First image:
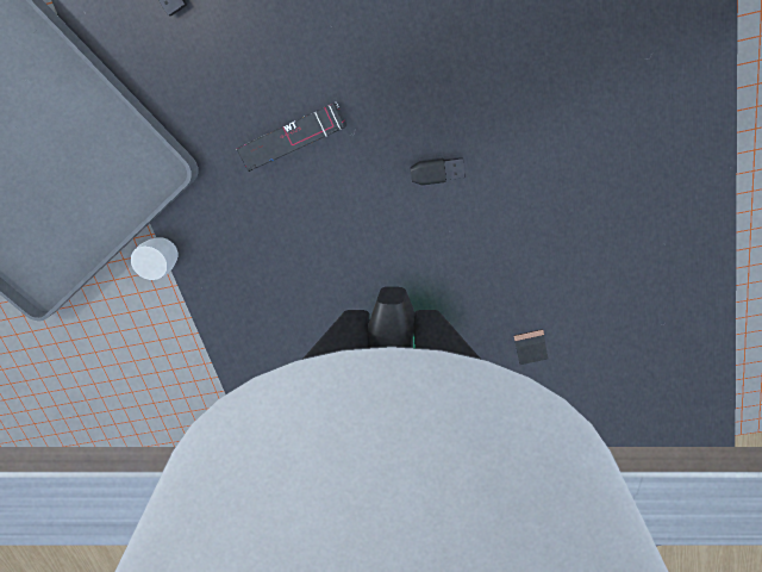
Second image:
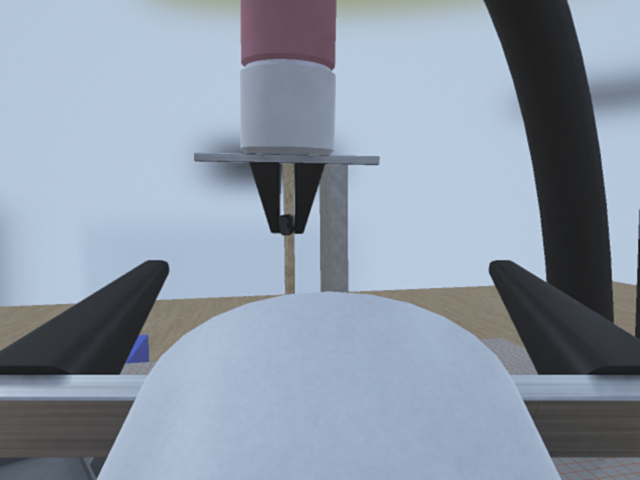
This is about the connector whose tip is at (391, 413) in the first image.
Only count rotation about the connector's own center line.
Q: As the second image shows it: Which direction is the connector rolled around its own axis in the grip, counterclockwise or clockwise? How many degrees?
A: 8 deg counterclockwise

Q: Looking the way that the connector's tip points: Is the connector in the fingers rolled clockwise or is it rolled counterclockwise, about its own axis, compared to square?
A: Clockwise

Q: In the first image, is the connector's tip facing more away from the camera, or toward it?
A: Away
